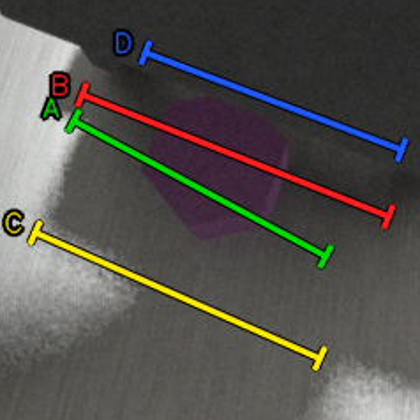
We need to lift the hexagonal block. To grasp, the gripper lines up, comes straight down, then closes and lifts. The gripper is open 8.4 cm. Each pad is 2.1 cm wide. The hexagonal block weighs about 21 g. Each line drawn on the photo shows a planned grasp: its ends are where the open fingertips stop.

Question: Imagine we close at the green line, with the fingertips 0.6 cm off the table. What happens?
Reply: It's held firmly, and lifts cleanly.
